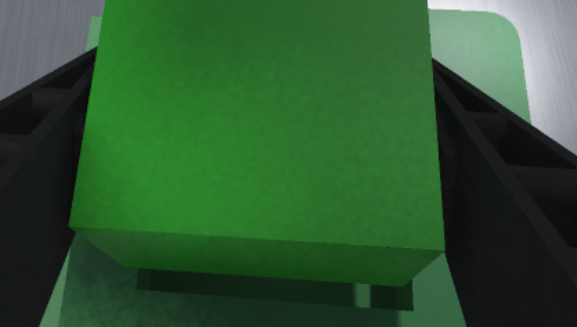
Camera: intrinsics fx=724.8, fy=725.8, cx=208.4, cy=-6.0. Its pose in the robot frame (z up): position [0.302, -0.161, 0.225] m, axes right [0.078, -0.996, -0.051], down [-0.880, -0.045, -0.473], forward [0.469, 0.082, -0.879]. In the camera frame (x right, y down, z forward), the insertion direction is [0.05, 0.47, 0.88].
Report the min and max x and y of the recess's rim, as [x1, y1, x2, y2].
[135, 41, 413, 311]
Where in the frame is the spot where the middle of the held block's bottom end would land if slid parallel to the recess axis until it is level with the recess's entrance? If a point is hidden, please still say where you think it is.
(264, 161)
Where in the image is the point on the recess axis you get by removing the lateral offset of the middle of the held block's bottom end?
(279, 142)
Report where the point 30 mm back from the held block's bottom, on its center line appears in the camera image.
(260, 80)
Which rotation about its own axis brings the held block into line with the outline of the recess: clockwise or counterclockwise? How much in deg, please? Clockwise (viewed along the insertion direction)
0.0°
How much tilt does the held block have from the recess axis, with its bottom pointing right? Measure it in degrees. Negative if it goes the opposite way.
+2.5
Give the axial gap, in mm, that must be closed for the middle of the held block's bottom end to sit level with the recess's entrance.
14 mm
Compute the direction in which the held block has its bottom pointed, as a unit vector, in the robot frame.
[0.00, -0.04, -1.00]
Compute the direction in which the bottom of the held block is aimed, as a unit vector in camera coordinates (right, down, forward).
[0.09, 0.47, 0.88]
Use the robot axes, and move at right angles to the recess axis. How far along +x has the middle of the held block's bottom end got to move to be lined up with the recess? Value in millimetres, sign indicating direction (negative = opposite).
0
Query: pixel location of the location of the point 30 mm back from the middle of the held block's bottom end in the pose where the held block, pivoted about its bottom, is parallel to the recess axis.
(269, 79)
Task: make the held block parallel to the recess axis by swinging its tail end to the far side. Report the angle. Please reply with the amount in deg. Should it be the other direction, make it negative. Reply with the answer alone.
+0.4
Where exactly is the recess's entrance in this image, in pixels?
(277, 163)
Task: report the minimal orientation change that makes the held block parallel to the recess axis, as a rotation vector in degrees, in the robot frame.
[2, 0, 0]
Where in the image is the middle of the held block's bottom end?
(266, 141)
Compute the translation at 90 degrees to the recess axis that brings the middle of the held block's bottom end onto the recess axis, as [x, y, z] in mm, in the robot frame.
[-0.1, -2.4, 0.0]
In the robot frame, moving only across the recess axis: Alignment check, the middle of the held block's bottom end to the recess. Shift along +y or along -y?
-y
